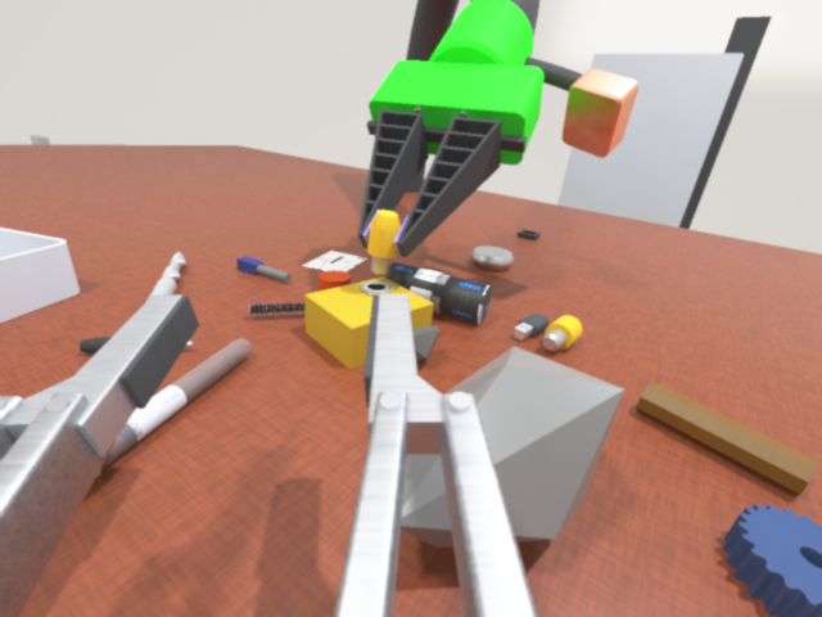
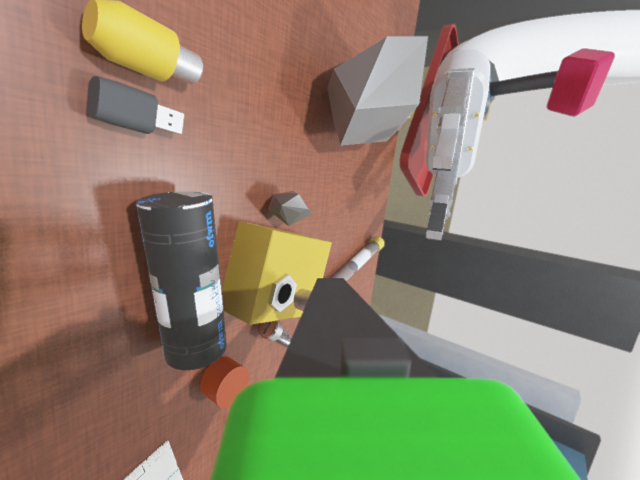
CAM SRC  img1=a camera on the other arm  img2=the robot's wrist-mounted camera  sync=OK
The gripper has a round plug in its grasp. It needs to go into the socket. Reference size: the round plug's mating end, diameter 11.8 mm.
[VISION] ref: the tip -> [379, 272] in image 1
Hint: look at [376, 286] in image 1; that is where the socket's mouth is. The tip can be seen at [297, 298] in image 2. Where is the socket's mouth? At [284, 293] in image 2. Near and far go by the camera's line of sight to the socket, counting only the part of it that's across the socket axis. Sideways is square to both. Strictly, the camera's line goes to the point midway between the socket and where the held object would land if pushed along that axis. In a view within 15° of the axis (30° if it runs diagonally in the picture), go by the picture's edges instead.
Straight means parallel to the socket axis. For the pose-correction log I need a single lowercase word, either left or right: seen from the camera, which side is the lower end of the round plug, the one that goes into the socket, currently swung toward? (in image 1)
left

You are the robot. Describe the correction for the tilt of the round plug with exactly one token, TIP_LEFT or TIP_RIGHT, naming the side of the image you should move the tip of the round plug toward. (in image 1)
TIP_RIGHT

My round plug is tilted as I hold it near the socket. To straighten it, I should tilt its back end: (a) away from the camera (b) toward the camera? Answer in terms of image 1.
a

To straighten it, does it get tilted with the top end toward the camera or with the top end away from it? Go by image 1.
Top away

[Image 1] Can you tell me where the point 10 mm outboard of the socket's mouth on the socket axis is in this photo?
[377, 272]

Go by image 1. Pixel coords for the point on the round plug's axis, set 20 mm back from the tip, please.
[383, 243]

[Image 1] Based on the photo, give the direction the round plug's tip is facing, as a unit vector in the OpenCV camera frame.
[-0.16, 0.86, 0.48]

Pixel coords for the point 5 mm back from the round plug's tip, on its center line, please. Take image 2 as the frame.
[305, 300]

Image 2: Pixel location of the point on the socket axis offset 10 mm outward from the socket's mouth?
[298, 299]

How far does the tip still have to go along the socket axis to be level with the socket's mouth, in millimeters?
10 mm

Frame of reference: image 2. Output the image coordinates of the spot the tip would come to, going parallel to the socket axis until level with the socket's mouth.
[284, 292]

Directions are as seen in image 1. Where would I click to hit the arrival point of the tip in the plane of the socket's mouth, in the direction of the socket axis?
[378, 286]
